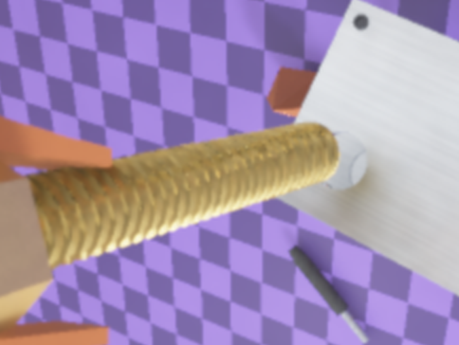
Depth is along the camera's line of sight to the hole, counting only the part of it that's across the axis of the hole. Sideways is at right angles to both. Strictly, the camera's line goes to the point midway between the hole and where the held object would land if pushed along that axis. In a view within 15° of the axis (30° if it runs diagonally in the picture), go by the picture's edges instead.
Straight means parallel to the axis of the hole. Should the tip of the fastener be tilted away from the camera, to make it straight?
Yes
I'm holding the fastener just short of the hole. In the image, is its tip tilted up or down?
Up
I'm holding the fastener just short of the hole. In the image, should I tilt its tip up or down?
Down
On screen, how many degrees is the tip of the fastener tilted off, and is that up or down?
19°, up
